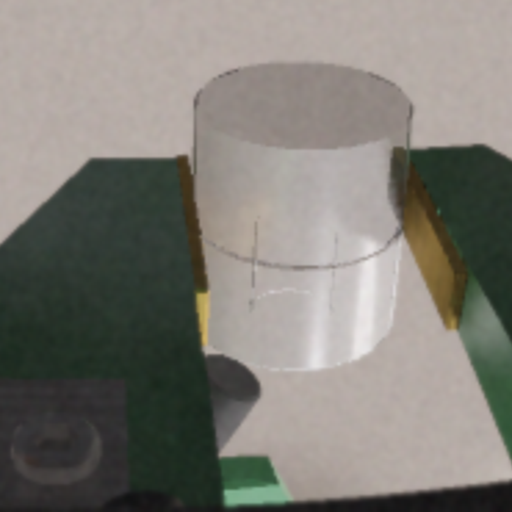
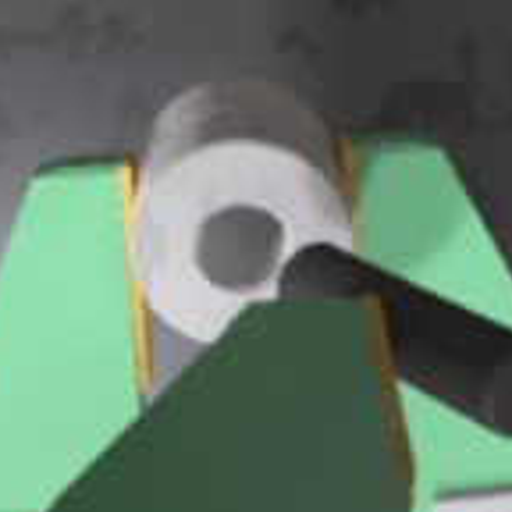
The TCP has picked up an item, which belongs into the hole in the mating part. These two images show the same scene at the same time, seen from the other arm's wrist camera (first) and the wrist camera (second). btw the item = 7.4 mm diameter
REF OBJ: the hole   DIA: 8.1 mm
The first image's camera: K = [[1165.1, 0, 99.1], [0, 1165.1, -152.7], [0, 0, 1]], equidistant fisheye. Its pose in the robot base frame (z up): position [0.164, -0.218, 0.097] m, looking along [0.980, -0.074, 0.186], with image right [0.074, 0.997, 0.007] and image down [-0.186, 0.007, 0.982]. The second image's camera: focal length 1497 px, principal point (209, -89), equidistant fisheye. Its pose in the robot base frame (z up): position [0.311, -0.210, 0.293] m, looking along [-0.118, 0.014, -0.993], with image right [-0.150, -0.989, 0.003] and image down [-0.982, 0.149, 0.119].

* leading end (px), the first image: (232, 375)
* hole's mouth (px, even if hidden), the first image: (290, 314)
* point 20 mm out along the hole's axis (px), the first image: (278, 462)
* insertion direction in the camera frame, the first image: [-0.01, -0.98, -0.18]
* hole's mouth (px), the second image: (243, 247)
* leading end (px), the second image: (311, 281)
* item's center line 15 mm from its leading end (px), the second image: (408, 331)
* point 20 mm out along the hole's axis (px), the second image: (249, 335)
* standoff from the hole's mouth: 6.5 mm
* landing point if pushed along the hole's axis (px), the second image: (306, 255)
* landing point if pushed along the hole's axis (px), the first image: (235, 323)
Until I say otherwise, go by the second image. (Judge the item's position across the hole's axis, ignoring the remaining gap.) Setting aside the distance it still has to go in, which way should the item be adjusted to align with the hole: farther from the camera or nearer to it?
Nearer
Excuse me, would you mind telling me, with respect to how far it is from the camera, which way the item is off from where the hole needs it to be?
Too far from the camera
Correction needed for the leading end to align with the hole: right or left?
left
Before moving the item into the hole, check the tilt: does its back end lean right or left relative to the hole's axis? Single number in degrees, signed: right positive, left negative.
27
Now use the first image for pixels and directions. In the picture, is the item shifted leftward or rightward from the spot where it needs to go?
It's shifted leftward.
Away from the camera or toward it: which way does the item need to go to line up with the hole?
away
